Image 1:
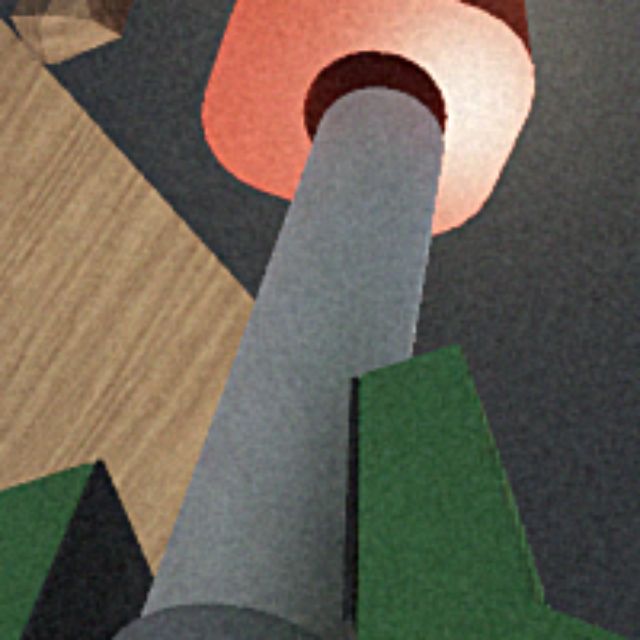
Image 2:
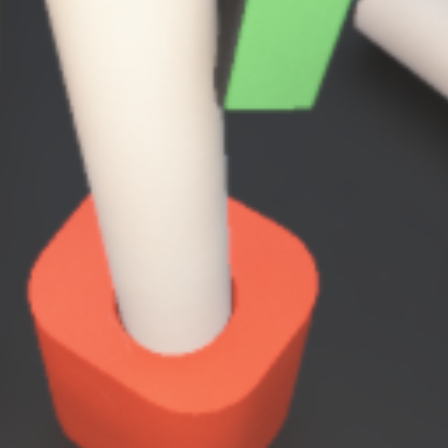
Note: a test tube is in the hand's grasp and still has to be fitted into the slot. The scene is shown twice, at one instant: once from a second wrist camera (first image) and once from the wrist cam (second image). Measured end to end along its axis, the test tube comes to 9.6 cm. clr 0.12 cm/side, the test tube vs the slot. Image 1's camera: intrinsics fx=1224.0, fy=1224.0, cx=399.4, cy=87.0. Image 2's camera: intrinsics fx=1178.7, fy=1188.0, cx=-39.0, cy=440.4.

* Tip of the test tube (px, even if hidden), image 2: (175, 307)
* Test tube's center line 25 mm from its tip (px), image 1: (354, 245)
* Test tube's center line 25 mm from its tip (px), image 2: (164, 225)
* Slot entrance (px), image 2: (174, 296)
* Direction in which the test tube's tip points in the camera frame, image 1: [0.11, -0.45, 0.89]
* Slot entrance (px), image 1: (375, 116)
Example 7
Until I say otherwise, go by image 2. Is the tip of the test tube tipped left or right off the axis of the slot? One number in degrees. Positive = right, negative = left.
4.0
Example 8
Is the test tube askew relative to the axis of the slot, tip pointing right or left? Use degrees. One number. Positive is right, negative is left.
4.0
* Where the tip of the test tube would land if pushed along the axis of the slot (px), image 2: (175, 313)
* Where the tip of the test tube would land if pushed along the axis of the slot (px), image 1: (382, 134)
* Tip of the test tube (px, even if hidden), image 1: (381, 141)
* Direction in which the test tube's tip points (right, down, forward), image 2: [0.23, 0.35, 0.91]
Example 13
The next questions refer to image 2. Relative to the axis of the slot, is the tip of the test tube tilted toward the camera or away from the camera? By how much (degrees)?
Toward, 0.2°
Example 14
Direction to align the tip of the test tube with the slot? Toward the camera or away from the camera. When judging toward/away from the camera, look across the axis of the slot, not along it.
Away
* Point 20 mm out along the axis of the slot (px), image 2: (174, 232)
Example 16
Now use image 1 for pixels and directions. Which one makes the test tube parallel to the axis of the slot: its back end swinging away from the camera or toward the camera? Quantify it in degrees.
Toward, 1.3°
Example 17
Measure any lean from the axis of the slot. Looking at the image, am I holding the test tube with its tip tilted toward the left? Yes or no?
No
